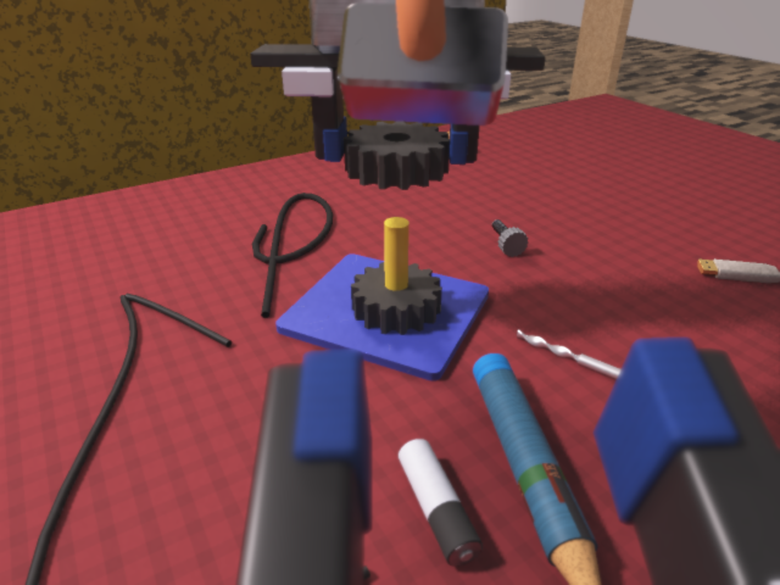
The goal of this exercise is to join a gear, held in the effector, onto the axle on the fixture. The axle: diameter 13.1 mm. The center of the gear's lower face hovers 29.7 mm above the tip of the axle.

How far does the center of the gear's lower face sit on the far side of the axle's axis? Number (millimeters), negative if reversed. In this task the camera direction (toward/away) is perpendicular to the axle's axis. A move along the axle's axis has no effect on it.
0.0
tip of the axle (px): (396, 222)
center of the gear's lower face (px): (396, 169)
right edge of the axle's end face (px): (408, 222)
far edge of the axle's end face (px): (396, 217)
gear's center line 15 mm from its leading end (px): (396, 140)
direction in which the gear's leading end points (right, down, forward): [0.01, 0.83, 0.56]
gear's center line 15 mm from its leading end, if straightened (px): (396, 140)
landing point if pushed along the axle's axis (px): (396, 222)
